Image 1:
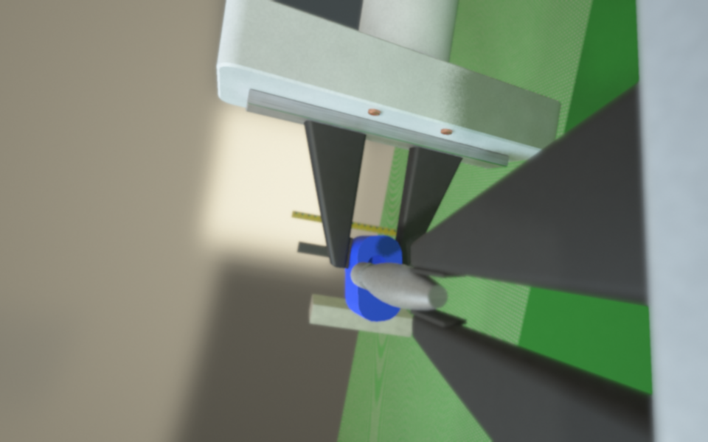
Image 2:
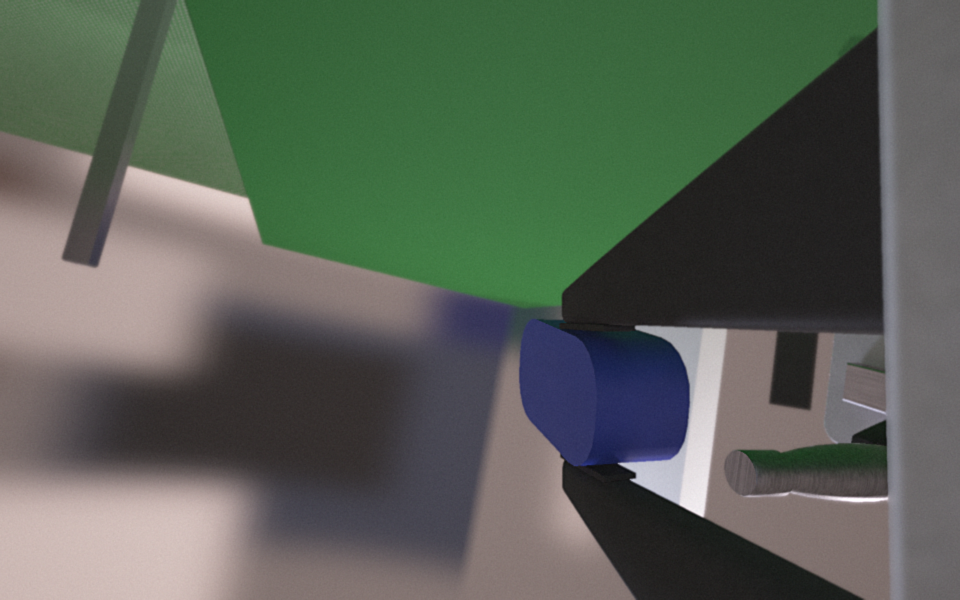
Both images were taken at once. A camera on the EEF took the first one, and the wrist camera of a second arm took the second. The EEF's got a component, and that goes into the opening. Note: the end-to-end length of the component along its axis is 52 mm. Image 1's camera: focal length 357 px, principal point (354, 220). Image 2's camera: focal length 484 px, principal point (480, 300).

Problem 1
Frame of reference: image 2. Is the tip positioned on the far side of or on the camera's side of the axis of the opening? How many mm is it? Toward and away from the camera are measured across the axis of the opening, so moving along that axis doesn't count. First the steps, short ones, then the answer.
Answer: Image 2: tip at (739, 472), opening at (642, 397)
Image 1: tip at (362, 274), opening at (377, 266)
Let g be the gap along the axis, d the offset away from image 2's camera, and s the offset downward in image 2
s ≈ 14.5 mm
In image 2 it looks 17.0 mm out along the axis: 0.85 g - 0.52 d + 0.05 s = 17.0
In image 1 it looks 3.9 mm across the axis (down is positive): 0.98 d - 0.19 s = 3.9
Solving: g = 23.3 mm, d = 6.8 mm
Answer: Far side, 6.8 mm

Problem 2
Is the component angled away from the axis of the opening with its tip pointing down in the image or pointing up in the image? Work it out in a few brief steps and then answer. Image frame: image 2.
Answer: Tip at (739, 472)
30 mm back along its center line: (859, 471)
If it were straight, that would be at (859, 464)
The difference has a component of 7.2 px down in the image
At about 5.14 px/mm, that's 7.2 / 5.14 = 1.4 mm
Its back end leans asin(1.4 / 30) = 3° that way, so its tip points up in the image
Answer: Up
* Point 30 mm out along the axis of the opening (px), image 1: (411, 272)
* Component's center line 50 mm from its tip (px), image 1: (434, 295)
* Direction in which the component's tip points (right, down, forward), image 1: [-0.30, 0.05, 0.95]
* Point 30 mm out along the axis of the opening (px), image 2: (778, 394)
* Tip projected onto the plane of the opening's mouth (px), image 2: (633, 480)
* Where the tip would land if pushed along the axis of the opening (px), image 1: (342, 268)
